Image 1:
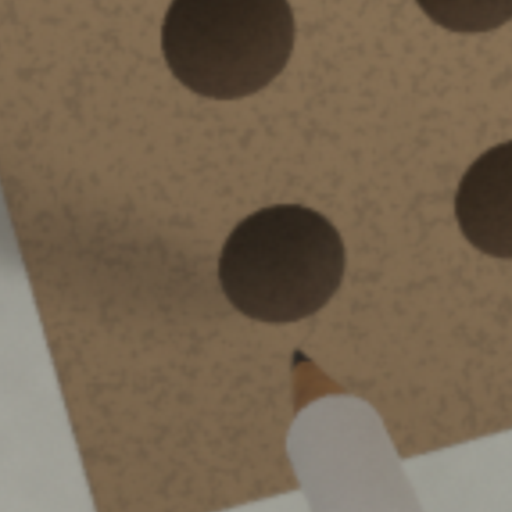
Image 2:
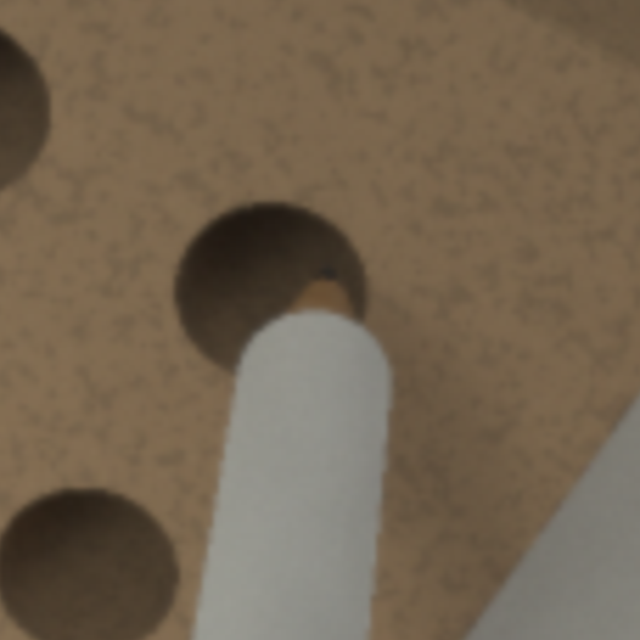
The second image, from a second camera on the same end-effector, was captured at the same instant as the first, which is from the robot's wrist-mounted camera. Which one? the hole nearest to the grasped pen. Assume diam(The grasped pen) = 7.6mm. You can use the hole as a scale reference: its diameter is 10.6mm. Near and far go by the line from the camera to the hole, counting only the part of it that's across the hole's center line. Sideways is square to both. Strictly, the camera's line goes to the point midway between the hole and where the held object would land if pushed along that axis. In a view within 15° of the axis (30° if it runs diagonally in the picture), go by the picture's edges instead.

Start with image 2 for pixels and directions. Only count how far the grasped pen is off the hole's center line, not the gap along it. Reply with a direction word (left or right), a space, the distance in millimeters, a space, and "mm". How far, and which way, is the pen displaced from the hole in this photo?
right 3 mm

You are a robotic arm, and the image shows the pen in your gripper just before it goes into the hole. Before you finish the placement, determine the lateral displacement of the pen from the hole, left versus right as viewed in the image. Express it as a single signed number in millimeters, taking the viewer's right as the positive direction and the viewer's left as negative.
+3 mm

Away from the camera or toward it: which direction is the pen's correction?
Away from the camera.

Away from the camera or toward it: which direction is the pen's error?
Toward the camera.

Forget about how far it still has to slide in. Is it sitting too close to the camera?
Yes
